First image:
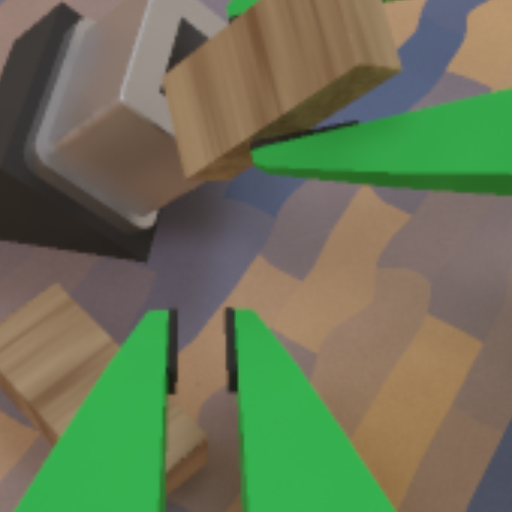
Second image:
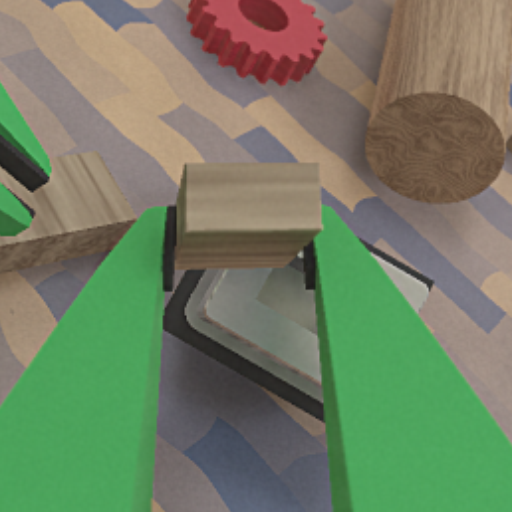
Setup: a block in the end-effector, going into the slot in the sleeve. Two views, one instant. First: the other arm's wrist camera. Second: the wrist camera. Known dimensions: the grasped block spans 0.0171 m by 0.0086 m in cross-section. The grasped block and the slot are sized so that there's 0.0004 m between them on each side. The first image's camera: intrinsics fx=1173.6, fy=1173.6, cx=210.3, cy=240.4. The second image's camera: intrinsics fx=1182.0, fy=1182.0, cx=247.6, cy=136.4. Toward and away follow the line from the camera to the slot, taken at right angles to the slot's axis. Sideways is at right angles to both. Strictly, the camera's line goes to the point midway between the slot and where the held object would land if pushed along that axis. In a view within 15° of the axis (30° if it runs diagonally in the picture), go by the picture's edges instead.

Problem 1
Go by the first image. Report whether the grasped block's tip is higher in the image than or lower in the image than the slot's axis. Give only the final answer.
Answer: Lower
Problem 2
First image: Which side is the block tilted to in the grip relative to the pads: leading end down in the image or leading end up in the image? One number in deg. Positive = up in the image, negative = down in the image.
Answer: -5
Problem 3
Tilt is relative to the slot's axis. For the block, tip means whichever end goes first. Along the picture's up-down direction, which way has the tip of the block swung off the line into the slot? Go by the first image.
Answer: Downward
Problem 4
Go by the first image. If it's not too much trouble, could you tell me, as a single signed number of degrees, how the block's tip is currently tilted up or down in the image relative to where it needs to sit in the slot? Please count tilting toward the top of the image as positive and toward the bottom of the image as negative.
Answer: -3°
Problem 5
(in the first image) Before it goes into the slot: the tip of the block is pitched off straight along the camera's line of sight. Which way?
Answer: Away from the lens
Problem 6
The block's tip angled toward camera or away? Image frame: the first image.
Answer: away
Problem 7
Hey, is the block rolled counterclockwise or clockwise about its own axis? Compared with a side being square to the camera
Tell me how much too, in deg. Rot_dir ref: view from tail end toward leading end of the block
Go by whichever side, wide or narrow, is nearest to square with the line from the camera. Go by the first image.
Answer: Clockwise, 30°
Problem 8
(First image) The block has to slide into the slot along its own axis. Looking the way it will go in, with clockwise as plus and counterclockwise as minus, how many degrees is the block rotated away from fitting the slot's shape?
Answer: -31°
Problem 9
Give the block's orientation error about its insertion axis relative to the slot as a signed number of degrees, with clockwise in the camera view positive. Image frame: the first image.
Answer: -31°
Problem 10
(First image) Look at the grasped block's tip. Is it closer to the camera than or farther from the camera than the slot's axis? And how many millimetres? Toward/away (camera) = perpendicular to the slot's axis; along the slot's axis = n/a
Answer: Closer, 15.5 mm
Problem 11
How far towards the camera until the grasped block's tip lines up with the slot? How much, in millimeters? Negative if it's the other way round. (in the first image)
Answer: -15.5
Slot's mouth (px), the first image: x=191, y=69
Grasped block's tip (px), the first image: x=194, y=129
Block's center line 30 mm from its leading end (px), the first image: x=321, y=39
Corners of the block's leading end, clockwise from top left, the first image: x=160, y=78, x=204, y=82, x=228, y=181, x=184, y=179
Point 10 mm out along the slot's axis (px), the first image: x=231, y=42
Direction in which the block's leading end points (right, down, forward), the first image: [-0.59, 0.35, 0.73]
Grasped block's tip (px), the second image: x=228, y=241
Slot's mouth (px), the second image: x=317, y=301
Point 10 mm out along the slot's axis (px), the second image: x=327, y=300
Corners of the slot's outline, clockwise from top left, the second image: x=284, y=247, x=379, y=303, x=351, y=355, x=255, y=299
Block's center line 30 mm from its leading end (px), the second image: x=246, y=208
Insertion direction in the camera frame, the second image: [-0.09, 0.15, 0.98]
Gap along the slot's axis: 6.5 mm
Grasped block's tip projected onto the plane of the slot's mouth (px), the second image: x=225, y=243
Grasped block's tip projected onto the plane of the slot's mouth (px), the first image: x=168, y=146
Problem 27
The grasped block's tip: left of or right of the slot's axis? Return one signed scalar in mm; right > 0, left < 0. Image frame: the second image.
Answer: -15.0
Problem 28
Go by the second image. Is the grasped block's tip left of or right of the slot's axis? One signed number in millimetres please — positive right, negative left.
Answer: -15.0
